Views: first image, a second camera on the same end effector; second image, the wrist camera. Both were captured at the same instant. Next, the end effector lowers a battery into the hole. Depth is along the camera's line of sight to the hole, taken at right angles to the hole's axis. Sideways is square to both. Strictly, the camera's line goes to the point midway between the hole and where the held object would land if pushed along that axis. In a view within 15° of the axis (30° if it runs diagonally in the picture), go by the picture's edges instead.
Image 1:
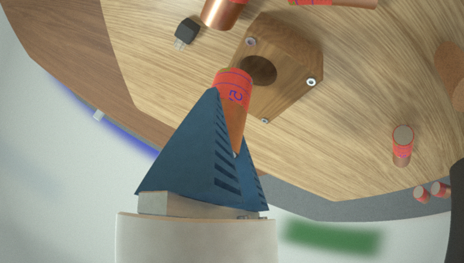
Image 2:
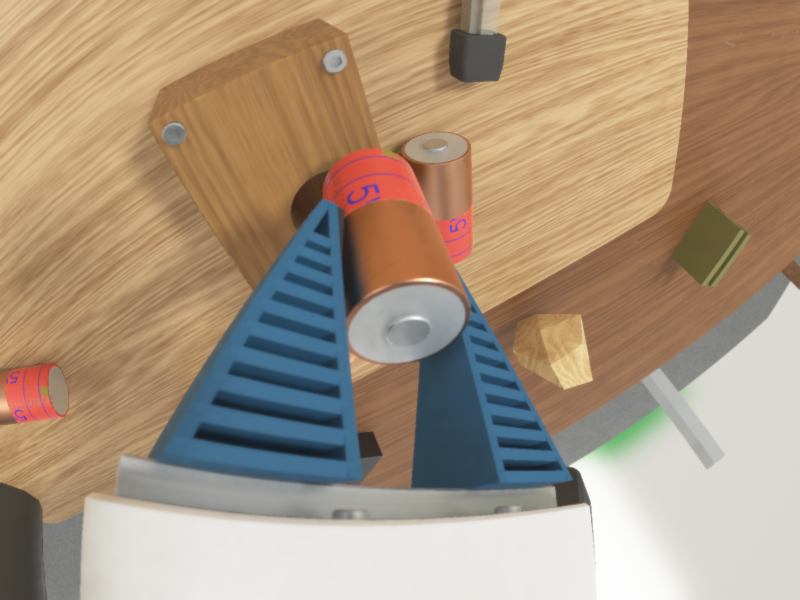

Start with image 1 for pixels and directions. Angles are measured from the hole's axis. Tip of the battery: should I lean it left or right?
Right.

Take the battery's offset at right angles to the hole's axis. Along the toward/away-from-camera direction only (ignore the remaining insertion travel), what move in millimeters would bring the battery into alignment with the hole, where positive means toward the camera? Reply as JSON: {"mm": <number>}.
{"mm": 8}

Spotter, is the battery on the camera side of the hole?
No

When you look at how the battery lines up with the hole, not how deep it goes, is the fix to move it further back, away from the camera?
No

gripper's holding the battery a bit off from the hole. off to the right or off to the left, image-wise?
to the left
